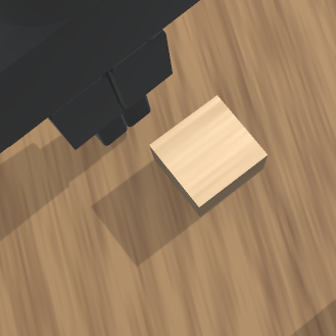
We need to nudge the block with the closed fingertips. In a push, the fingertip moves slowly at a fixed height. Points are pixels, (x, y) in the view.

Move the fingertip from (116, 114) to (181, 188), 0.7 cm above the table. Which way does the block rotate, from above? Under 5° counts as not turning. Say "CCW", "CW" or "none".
CCW
